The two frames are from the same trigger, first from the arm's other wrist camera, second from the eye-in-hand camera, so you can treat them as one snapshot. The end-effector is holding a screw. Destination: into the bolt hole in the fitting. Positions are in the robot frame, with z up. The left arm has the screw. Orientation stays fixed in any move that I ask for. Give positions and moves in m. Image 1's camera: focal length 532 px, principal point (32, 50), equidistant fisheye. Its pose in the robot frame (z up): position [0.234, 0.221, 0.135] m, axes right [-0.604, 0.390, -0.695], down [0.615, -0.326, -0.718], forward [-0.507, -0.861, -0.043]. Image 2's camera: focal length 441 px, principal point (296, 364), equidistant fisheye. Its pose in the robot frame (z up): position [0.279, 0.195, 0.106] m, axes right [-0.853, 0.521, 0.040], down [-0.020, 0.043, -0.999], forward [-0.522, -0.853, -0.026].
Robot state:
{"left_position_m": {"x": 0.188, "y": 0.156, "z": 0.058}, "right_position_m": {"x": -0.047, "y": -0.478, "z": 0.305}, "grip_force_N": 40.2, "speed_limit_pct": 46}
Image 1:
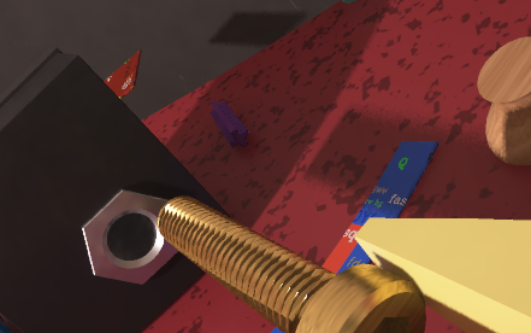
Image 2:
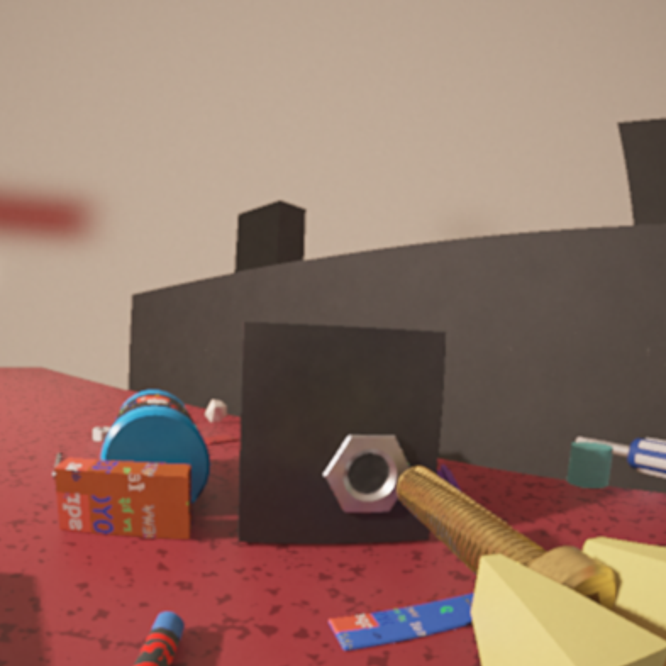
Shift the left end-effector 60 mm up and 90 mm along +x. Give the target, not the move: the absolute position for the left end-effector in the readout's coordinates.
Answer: {"x": 0.278, "y": 0.156, "z": 0.118}
